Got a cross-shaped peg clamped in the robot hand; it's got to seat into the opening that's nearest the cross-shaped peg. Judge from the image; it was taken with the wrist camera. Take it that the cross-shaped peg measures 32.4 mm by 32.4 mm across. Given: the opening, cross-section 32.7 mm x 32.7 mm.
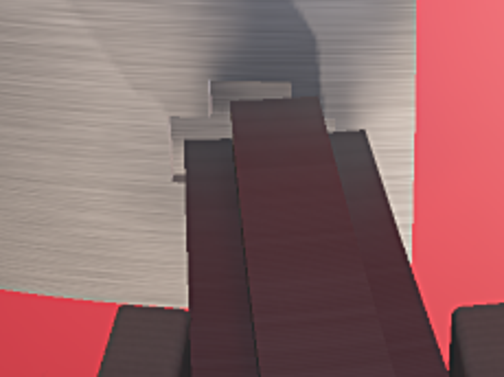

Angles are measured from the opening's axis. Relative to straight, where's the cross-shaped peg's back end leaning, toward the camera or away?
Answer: It's leaning away from the camera.
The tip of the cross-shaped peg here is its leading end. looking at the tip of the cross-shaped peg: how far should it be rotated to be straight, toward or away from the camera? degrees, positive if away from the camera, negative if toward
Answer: +6°
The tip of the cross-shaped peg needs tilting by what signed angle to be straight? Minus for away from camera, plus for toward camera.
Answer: -6°
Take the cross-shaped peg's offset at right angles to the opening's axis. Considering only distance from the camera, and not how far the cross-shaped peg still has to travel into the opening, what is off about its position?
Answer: It is too close to the camera
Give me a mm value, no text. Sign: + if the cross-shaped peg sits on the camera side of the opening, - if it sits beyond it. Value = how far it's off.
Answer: 4.7
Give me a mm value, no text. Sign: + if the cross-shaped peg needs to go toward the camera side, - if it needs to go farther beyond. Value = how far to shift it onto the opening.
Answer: -4.7
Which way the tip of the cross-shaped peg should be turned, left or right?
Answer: It should be turned to the right.
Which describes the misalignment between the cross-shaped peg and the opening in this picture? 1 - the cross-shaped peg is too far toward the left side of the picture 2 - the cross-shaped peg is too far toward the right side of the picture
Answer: 2
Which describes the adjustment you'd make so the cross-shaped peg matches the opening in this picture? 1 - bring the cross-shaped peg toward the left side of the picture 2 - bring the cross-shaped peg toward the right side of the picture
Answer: 1
